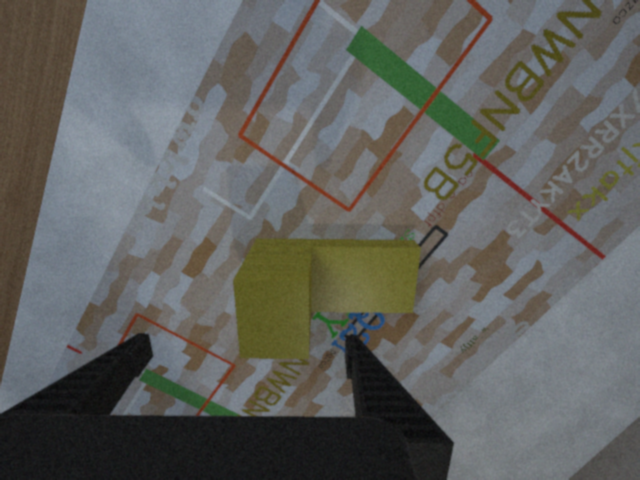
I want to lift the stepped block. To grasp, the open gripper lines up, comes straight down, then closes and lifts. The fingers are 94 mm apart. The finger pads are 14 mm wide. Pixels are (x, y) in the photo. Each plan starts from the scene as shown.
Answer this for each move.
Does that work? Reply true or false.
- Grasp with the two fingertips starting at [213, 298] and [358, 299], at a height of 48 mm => true
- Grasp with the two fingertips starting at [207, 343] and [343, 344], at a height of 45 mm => false
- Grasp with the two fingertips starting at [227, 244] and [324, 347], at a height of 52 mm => true
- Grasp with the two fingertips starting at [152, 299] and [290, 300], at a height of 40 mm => false
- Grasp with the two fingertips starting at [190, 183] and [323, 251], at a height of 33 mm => false
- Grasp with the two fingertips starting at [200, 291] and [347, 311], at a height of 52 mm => true
